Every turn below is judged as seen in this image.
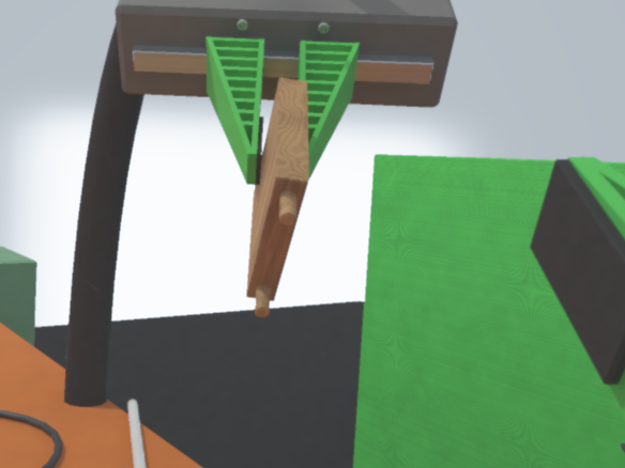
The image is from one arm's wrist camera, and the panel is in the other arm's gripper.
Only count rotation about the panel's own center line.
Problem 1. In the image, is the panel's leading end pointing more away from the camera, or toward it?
toward

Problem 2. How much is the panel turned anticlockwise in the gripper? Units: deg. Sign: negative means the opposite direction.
-8

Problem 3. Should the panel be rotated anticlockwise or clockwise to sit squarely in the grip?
anticlockwise
